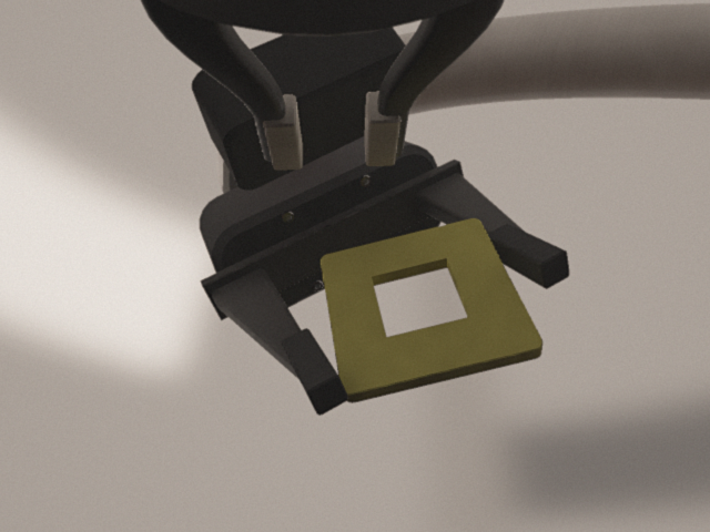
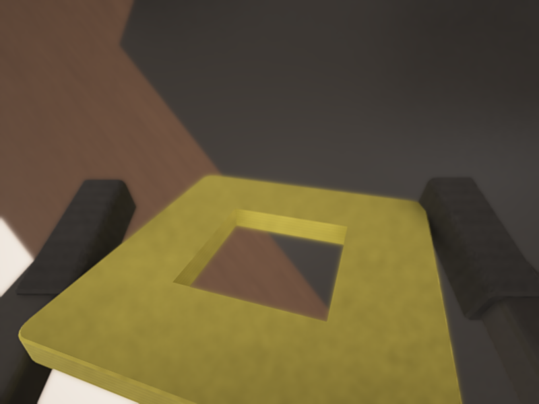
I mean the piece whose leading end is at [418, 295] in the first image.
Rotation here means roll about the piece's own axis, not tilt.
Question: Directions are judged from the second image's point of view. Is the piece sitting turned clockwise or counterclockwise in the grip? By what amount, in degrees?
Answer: Clockwise, 18°
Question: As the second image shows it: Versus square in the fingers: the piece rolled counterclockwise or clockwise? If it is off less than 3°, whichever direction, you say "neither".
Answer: Clockwise
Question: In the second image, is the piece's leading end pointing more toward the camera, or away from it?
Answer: Toward
